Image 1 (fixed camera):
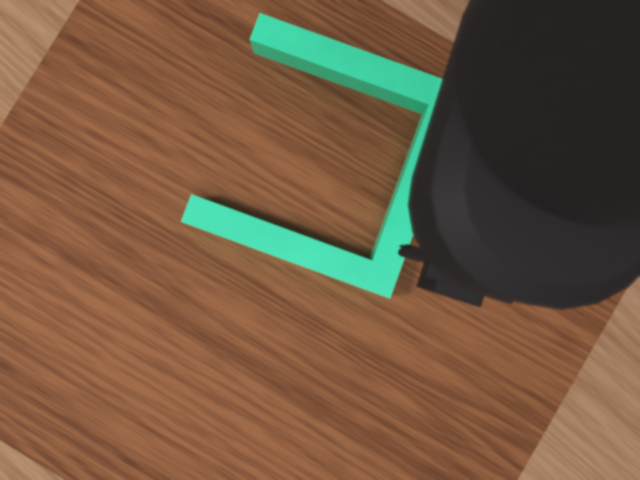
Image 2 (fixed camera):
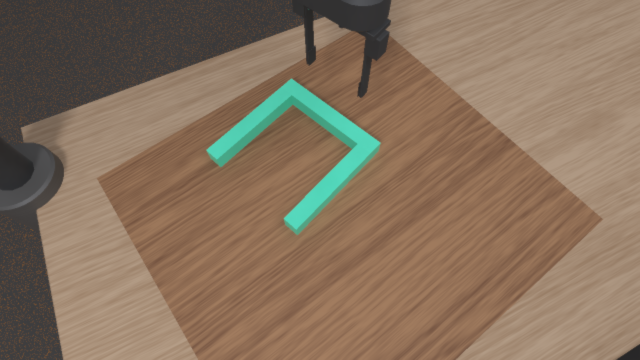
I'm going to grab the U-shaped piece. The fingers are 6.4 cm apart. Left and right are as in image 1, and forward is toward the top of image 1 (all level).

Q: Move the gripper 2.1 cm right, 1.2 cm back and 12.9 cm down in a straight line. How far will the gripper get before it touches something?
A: About 8.5 cm
